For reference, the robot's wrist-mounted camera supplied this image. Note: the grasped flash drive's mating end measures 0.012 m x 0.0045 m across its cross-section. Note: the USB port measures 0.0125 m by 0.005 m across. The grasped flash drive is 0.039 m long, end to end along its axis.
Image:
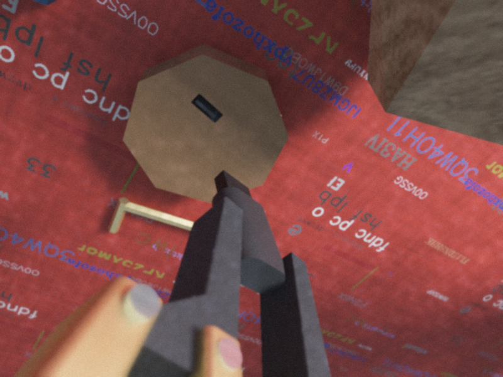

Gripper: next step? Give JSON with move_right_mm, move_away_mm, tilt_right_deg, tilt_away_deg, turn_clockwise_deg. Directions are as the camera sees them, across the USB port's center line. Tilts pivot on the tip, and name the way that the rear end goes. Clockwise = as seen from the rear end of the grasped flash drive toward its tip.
{"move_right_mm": -8.4, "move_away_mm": -10.5, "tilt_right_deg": -8, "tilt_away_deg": 0, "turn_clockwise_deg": 0}
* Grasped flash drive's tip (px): (231, 183)
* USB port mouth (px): (207, 108)
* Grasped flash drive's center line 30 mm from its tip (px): (250, 249)
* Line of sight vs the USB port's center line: 24°
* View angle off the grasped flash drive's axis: 36°
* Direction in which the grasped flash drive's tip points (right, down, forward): [-0.20, -0.58, 0.79]
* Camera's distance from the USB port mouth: 14.5 cm
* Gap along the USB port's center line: 35 mm
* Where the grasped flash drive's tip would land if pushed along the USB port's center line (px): (229, 133)
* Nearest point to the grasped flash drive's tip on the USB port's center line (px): (204, 155)
